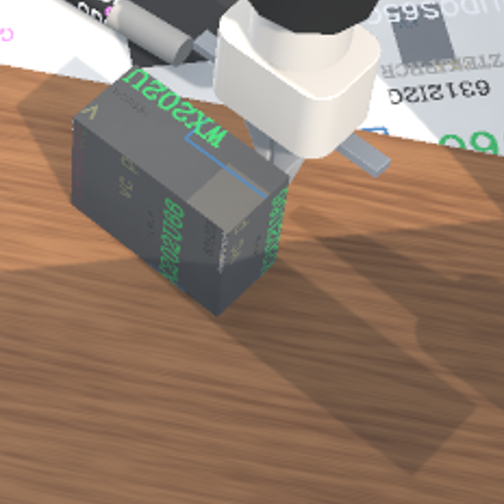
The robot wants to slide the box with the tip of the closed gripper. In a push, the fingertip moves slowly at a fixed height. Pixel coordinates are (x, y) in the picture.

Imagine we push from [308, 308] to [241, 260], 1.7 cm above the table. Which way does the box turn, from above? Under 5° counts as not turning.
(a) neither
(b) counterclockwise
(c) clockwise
a
